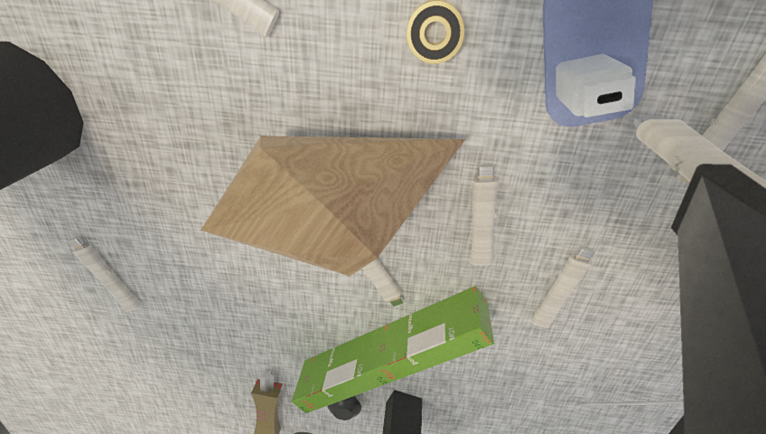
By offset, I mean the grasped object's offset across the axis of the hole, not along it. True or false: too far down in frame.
False

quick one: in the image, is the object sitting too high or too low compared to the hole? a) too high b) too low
a

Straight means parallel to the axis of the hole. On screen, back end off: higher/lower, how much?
Lower, 2°

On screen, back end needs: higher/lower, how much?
Higher, 2°

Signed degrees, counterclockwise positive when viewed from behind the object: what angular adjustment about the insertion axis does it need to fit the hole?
+11

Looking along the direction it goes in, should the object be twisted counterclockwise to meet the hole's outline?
Yes.
